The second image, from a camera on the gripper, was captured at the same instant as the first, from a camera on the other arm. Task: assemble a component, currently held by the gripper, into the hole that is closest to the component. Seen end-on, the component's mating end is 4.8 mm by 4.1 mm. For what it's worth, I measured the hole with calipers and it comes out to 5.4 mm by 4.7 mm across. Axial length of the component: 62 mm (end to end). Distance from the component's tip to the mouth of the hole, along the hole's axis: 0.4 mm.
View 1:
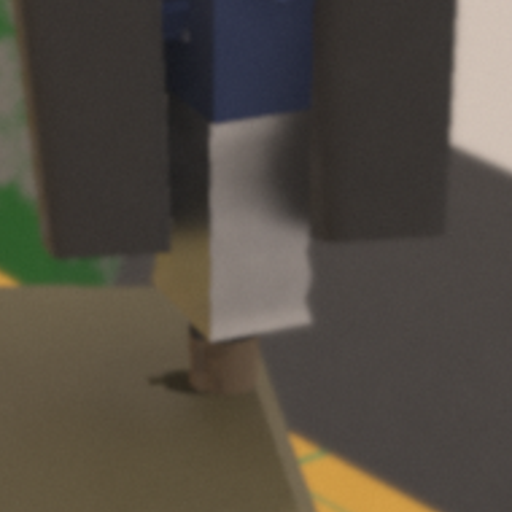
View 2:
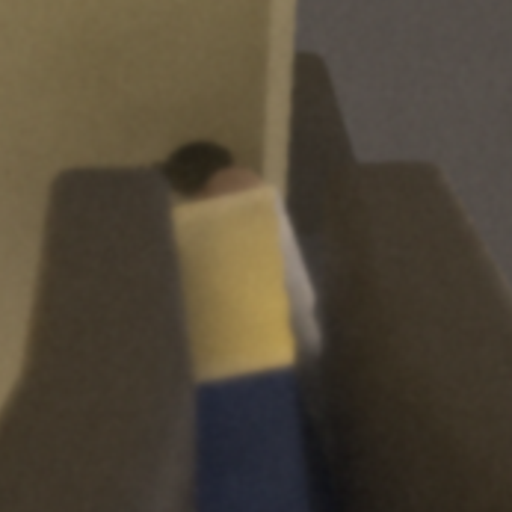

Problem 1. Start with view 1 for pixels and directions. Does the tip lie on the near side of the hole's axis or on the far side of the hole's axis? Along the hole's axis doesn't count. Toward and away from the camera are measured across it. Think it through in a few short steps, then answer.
View 1: tip at [228, 383], hole at [192, 381]
View 2: tip at [234, 187], hole at [198, 170]
Let g be the gap along the axis, d the offset away from view 1's camera, and s the offset to the right in view 1
s ≈ 2.5 mm
In view 1 it looks 0.0 mm out along the axis: 0.93 g + 0.36 d = 0.0
In view 2 it looks 1.6 mm out along the axis: 0.63 g - 0.73 d + 0.25 s = 1.6
Solving: g = 0.4 mm, d = -1.0 mm
So: Near side
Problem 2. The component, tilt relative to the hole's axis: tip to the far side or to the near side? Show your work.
If it were straight, the component would be seen about 69° from end-on
It's seen about 64° from end-on
Its rear end leans 69 - 64 = 5° to the near side, so its tip points to the far side
So: Far side
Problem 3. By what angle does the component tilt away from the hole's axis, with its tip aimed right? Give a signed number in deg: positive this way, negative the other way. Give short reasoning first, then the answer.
Tip at [228, 383]
20 mm back along its center line: [229, 115]
If it were straight, that would be at [249, 106]
The difference has a component of 19.3 px left
At about 15.22 px/mm, that's 19.3 / 15.22 = 1.3 mm
Its rear end leans asin(1.3 / 20) = 4° that way, so its tip points right
So: 4
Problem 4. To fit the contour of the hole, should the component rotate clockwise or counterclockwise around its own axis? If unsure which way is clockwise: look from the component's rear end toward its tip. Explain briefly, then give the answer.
Across its tip, its midline runs from [200, 388] to [257, 377]
Matched to the hole, that would run from [198, 384] to [259, 381]
So it's rolled about 16° counterclockwise
So: Clockwise
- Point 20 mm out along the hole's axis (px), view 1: [211, 107]
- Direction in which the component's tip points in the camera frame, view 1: [0.10, 0.88, 0.47]
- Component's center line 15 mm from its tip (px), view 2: [250, 352]
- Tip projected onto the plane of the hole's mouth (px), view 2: [233, 184]
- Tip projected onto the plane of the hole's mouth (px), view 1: [228, 388]
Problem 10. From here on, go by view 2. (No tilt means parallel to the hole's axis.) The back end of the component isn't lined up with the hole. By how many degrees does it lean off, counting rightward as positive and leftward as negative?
-5°
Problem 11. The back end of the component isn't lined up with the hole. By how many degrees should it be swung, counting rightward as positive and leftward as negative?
+5°
